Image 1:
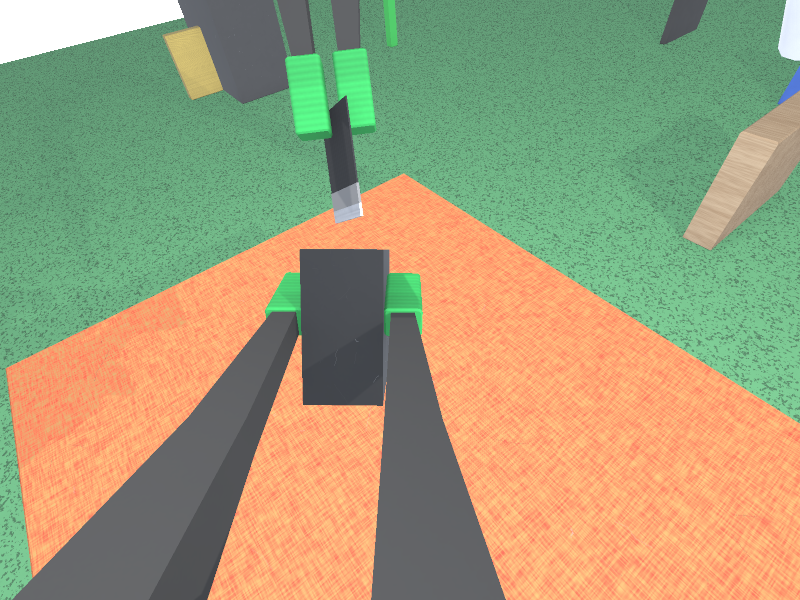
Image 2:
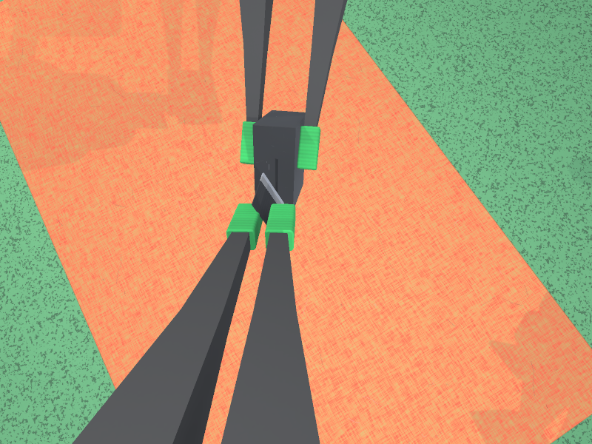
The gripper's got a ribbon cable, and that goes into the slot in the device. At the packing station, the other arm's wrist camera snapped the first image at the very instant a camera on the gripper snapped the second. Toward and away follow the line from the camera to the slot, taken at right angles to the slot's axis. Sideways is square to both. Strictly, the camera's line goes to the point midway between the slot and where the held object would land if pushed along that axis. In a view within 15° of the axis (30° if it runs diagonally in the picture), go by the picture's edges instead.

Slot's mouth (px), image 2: [276, 177]
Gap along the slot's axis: 9 mm
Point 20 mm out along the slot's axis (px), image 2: [267, 192]
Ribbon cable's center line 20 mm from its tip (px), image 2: [269, 206]
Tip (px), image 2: [273, 188]
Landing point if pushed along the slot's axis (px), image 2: [277, 181]
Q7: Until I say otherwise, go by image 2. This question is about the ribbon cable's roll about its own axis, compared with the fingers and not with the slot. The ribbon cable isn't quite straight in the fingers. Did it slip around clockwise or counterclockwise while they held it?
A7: It slipped around counterclockwise, 31 degrees.
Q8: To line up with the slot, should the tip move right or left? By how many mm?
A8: 2 mm left
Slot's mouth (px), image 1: [349, 249]
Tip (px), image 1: [348, 219]
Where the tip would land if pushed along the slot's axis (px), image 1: [348, 249]
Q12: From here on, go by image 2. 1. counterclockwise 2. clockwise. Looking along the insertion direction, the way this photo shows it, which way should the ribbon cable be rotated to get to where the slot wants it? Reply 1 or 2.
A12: 2
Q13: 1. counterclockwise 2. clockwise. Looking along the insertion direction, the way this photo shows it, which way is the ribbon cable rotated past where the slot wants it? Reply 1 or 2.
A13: 1
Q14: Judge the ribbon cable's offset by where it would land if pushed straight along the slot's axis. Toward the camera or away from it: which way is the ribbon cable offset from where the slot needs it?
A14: Away
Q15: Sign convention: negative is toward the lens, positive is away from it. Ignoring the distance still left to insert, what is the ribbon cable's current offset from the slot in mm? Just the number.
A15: 2
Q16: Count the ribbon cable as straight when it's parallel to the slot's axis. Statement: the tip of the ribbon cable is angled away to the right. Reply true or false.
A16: false
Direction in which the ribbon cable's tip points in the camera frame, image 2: [0.03, -0.49, 0.87]
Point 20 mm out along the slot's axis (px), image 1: [349, 185]
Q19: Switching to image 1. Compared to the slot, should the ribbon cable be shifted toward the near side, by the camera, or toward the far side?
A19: Toward the near side, 3 mm.
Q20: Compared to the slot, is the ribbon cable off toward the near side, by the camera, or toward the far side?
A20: Toward the far side, 3 mm.
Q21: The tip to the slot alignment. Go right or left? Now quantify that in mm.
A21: 0 mm
